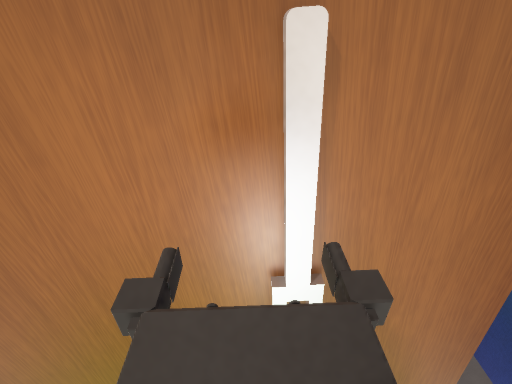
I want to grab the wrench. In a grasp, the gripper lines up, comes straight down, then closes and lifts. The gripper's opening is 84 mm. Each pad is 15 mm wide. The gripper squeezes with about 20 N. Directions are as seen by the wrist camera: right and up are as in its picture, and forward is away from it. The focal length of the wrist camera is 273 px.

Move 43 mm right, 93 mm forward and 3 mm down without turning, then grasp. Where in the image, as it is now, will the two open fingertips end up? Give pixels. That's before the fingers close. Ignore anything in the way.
[254, 236] and [343, 233]

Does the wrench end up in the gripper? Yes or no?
Yes

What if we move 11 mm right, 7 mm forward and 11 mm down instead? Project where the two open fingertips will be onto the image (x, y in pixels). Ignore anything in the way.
[201, 271] and [337, 266]

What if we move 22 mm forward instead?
[189, 248] and [314, 244]

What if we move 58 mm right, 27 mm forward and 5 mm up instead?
[276, 239] and [396, 235]

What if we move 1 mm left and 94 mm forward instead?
[207, 232] and [296, 229]
